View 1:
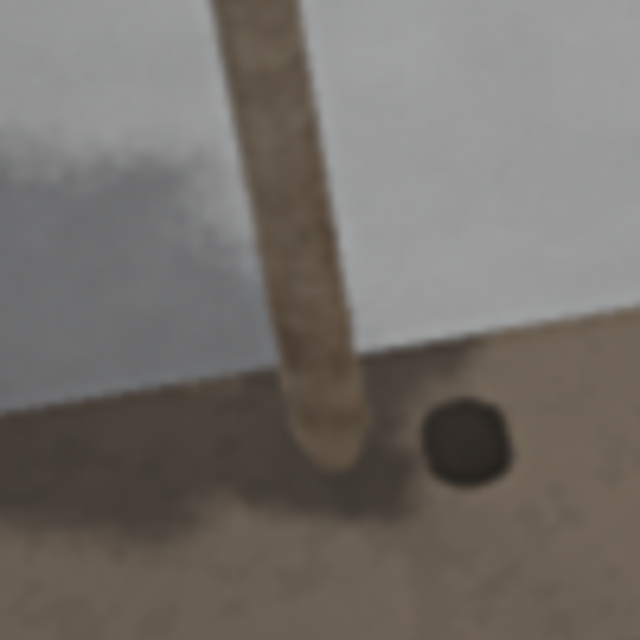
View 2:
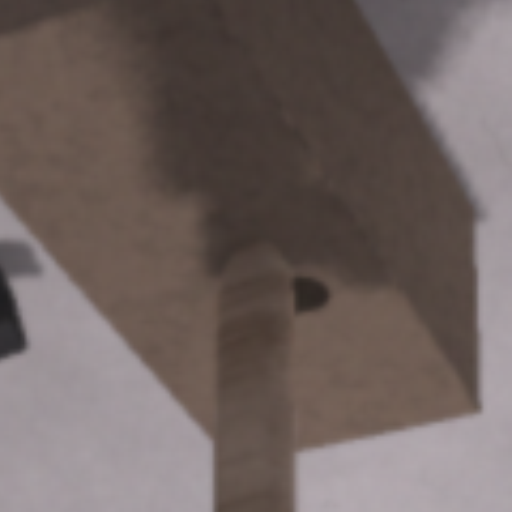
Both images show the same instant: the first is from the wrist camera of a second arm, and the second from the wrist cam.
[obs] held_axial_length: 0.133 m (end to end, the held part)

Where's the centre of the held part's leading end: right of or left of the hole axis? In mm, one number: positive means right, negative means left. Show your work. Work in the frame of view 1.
Leading end at [333, 448], hole at [466, 442]
Gap along the axis ≈ 1.4 mm
Pushed straight in, it lands at [335, 460]
Its miss has a component of 132.3 px left
Scale that way ≈ 12.48 px/mm
Offset = 132.3 / 12.48 = 10.6 mm
So: -10.6

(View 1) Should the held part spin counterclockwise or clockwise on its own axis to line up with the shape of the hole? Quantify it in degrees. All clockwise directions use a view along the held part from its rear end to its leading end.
Clockwise, 4 deg

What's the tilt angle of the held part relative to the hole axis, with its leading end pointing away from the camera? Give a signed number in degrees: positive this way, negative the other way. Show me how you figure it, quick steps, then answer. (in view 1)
If it were straight, the held part would be seen about 45° from end-on
It's seen about 49° from end-on
Its rear end leans 49 - 45 = 4° farther from the camera, so its leading end points closer to the camera
So: -4
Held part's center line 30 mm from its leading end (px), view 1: [278, 135]
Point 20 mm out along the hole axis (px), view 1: [444, 254]
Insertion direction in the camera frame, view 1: [0.01, 0.72, 0.69]
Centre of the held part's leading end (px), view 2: [254, 254]
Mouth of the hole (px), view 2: [288, 297]
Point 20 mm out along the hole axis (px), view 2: [280, 434]
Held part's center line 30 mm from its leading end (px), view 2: [254, 468]
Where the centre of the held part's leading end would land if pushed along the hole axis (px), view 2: [255, 245]

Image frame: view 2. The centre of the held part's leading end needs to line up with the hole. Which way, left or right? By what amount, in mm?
Right, 4.3 mm

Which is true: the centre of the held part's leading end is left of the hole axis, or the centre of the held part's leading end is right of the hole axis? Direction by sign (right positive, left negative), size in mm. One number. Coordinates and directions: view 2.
-4.3

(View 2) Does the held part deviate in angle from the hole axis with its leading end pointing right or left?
Left
